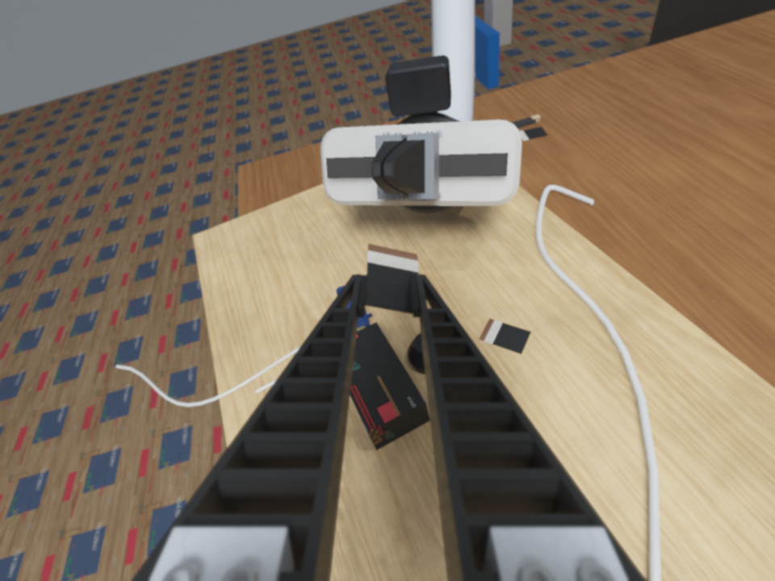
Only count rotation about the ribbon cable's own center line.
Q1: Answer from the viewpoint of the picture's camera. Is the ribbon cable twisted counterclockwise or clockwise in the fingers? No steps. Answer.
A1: Clockwise

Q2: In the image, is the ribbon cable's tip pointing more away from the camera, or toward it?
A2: Away

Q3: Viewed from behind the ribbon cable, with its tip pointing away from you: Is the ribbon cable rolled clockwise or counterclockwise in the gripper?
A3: Clockwise

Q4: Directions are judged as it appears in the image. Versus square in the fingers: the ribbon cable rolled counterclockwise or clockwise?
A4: Clockwise
